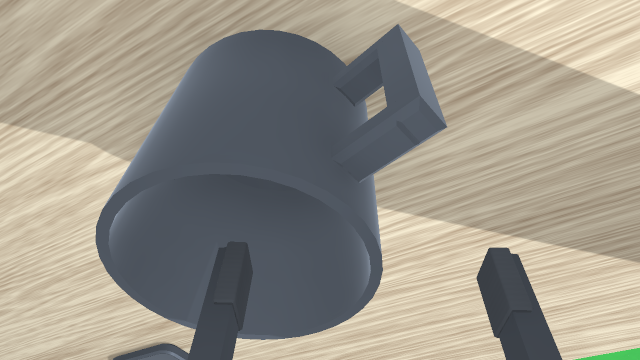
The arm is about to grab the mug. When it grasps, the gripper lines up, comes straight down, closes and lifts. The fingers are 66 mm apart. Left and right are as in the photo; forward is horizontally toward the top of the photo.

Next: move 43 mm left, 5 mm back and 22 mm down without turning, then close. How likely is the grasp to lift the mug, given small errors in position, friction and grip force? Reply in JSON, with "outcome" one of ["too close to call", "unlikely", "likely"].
{"outcome": "too close to call"}

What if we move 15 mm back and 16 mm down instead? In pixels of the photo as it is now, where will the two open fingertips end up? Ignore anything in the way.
[263, 245] and [456, 250]

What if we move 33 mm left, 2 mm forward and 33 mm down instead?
[171, 176] and [361, 179]

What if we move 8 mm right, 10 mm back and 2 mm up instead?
[279, 285] and [500, 291]

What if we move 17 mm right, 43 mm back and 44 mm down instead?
[316, 239] and [468, 243]
